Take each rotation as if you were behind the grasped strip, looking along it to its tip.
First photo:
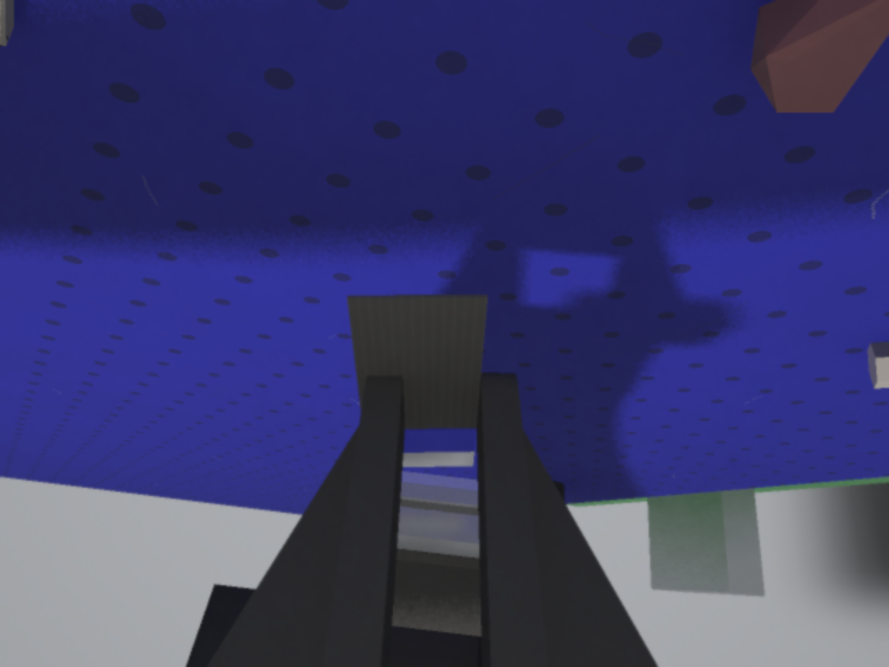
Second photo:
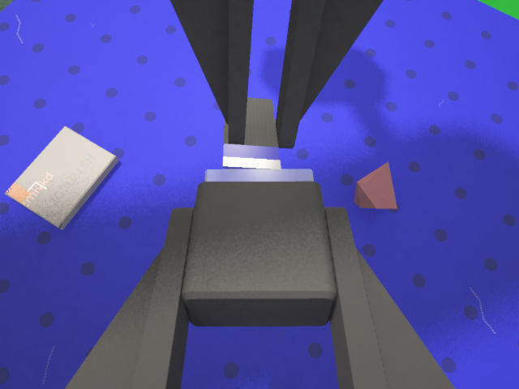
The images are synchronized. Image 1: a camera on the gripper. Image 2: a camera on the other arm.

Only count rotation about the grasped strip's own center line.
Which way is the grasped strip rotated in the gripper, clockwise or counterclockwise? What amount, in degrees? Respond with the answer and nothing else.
Counterclockwise, 2°
